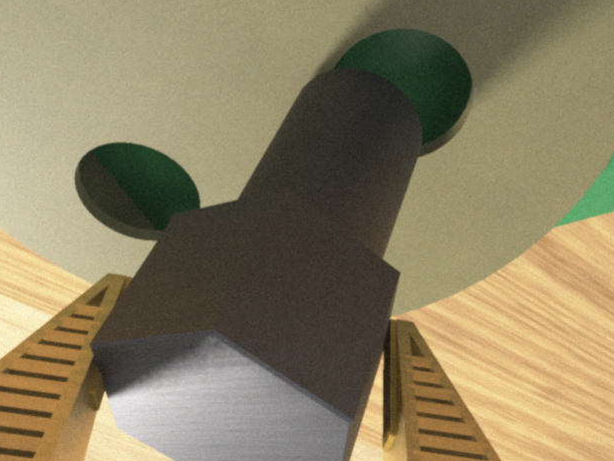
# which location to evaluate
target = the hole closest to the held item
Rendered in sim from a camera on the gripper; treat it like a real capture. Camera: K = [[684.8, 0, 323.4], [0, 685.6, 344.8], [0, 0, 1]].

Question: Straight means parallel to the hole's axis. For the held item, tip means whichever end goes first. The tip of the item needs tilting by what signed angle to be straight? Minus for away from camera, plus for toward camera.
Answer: +2°
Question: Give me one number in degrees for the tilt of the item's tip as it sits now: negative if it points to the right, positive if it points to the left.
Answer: -13°
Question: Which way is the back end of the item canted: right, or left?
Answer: It's canted left.
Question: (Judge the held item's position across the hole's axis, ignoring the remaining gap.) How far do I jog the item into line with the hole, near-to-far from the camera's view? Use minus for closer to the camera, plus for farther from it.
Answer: -4.1 mm
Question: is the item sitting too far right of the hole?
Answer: no
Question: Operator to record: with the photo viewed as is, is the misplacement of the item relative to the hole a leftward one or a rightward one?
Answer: Leftward
